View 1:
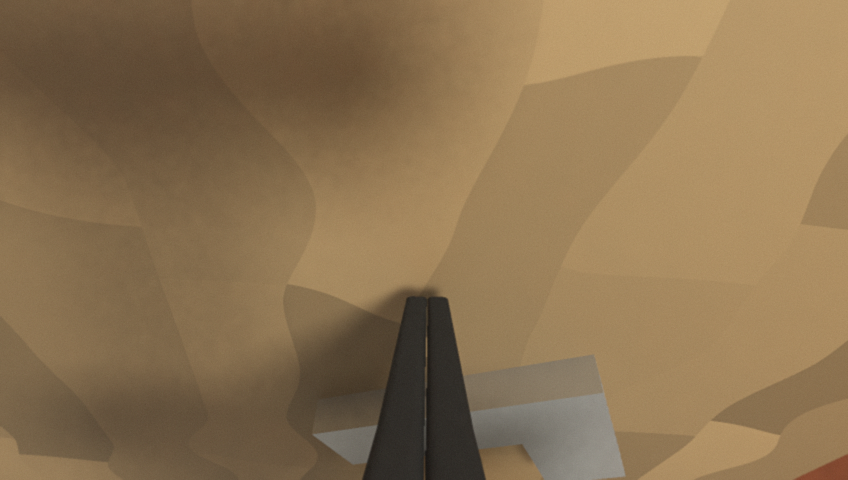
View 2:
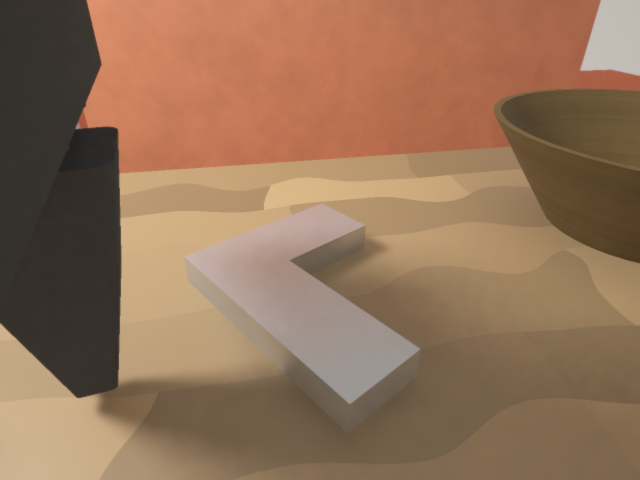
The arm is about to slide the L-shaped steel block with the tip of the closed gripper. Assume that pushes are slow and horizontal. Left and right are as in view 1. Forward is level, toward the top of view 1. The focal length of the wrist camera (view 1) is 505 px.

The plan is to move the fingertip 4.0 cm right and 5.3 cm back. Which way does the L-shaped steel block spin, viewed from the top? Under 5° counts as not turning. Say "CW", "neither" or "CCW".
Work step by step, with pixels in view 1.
The push goes from [427, 306] to [549, 404].
In view 1, it goes mostly right.
The center of mass is at [498, 425].
The push's line passes above the center of mass.
Pushing right, above the center of mass, turns it clockwise.
Answer: CW

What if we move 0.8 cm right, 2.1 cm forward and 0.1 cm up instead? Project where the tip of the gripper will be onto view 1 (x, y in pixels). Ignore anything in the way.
[462, 254]

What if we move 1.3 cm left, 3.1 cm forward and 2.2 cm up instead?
[352, 305]

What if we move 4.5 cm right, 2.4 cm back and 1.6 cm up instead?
[598, 414]
